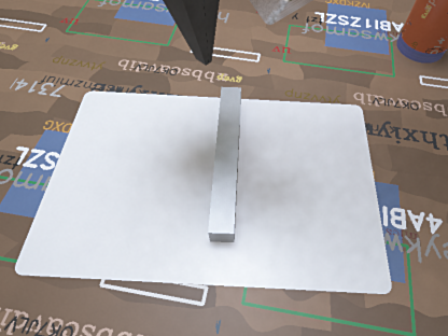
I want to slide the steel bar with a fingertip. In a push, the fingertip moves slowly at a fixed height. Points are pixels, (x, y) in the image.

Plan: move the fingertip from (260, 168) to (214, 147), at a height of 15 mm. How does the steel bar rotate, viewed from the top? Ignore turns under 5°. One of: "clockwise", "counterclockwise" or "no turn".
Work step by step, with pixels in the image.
In the image, it goes mostly left.
The center of mass is at (227, 156).
The push's line passes through the center of mass.
Pushing left, through the center of mass, slides it with almost no turn.
Answer: no turn
